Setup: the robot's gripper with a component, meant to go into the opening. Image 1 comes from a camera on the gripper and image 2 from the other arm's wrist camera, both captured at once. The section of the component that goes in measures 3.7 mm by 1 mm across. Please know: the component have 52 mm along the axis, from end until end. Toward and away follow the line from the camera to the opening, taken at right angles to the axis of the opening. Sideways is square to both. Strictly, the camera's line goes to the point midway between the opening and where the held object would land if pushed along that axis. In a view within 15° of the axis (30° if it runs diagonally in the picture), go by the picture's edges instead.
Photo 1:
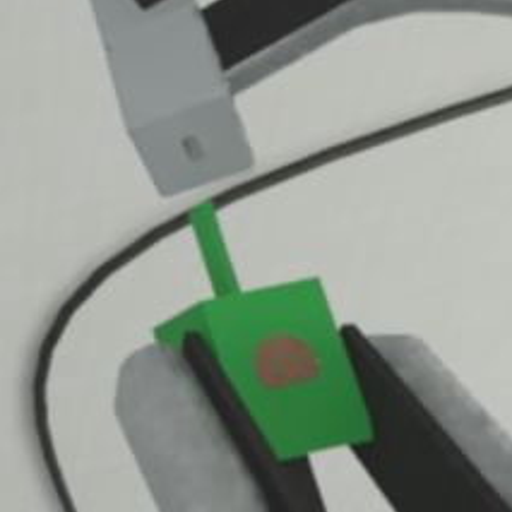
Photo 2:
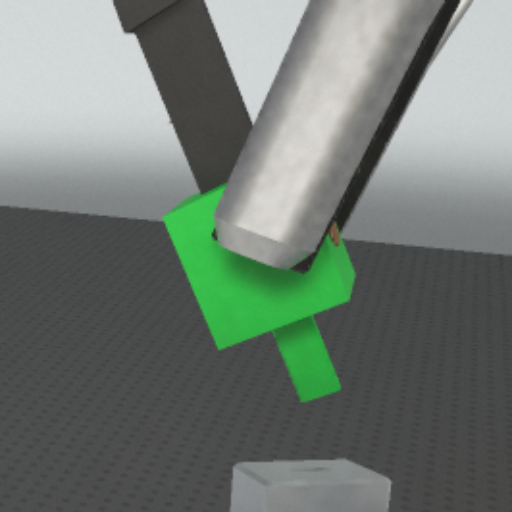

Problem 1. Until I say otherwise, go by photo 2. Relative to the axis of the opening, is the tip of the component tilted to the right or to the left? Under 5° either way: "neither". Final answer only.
Right

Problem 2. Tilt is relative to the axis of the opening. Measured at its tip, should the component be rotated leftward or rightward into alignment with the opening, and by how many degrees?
Leftward, 24°

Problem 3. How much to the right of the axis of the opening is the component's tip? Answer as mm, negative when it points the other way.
0.4
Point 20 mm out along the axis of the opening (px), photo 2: (329, 252)
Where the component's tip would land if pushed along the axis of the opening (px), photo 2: (314, 467)
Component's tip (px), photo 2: (321, 395)
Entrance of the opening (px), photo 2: (309, 469)
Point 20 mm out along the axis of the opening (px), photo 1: (253, 335)
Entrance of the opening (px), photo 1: (193, 149)
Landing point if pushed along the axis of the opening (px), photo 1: (180, 147)

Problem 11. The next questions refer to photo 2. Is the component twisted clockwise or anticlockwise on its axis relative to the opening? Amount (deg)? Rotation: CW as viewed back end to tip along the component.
30° clockwise
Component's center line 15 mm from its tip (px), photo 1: (254, 377)
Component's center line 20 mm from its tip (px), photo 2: (241, 197)
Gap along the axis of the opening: 7.0 mm
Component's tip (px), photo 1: (199, 206)

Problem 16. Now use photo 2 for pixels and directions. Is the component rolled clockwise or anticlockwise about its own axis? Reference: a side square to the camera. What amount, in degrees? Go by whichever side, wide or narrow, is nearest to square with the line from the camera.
10° clockwise

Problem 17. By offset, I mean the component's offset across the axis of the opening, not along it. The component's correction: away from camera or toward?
Toward the camera.

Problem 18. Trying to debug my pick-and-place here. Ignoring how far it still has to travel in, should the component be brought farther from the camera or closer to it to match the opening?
Closer
